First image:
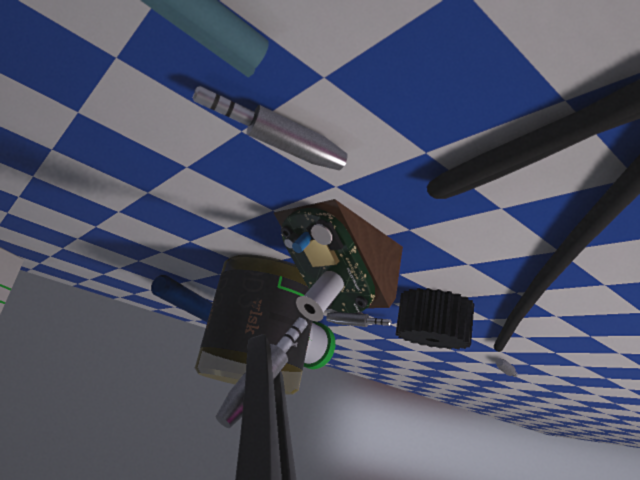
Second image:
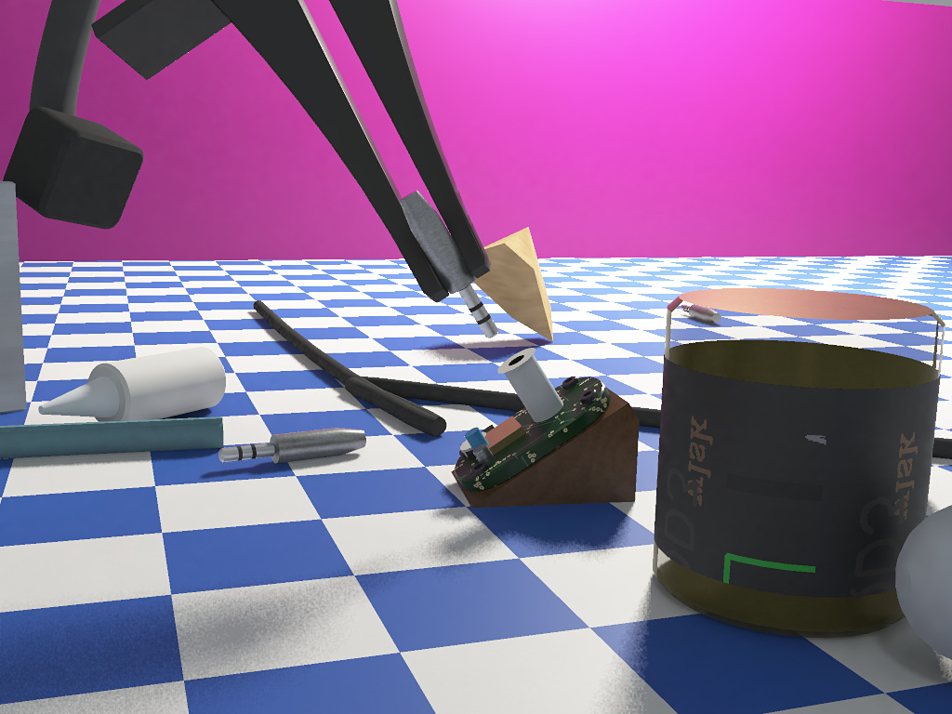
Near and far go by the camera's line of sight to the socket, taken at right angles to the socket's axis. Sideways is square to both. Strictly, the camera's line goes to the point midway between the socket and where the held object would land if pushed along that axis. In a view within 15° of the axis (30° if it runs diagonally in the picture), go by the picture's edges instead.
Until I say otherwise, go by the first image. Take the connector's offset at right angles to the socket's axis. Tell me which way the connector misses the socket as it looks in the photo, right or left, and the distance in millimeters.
Right, 0.9 millimeters
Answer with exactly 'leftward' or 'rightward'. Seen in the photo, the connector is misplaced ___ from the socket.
rightward
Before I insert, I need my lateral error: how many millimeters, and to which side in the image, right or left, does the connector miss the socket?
0.9 mm, right
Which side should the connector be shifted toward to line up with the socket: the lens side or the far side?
the far side
